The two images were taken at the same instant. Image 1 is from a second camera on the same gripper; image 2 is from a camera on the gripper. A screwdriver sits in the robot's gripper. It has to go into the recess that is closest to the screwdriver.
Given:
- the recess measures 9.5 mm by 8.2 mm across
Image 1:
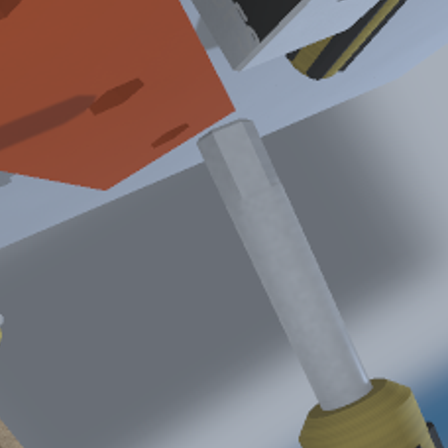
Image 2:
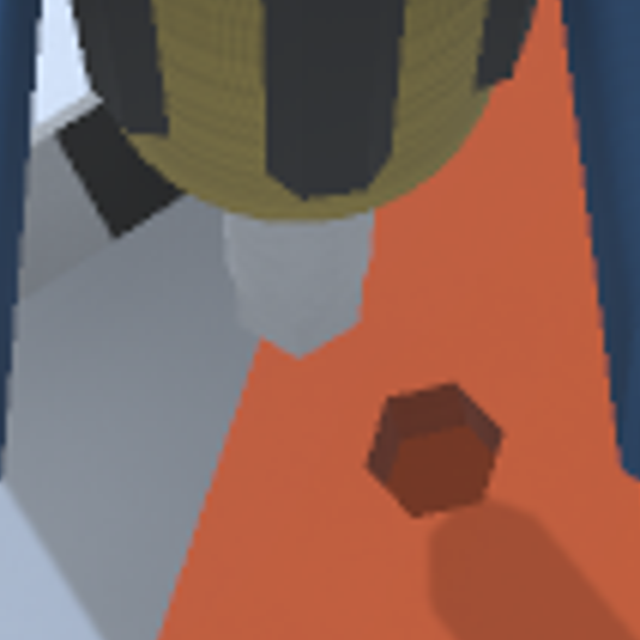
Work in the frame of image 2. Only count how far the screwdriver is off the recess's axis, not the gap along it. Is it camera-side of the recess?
No.
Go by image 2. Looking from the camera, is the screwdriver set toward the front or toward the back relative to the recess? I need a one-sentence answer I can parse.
It is set toward the back.
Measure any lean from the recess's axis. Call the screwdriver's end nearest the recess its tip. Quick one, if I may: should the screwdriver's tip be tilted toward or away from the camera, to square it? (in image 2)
Toward
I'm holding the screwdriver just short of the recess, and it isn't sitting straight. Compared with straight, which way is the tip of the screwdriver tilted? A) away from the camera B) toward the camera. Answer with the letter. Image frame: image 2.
A
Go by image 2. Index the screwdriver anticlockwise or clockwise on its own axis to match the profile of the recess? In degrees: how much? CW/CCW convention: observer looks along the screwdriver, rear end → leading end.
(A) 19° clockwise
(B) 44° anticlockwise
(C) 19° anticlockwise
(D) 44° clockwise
A
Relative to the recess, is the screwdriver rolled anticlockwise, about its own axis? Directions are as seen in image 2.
Yes
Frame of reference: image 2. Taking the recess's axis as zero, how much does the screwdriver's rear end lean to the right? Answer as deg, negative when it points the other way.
6
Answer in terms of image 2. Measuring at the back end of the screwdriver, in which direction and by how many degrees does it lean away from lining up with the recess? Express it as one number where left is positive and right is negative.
-6°
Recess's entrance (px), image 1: (115, 97)
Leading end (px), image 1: (223, 128)
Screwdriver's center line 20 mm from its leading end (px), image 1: (283, 258)
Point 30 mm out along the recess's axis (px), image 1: (242, 289)
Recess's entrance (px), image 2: (434, 449)
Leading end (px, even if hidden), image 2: (298, 292)
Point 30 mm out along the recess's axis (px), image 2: (391, 308)
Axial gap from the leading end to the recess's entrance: 9.6 mm
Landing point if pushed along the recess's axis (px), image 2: (316, 336)
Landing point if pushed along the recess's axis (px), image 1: (184, 65)
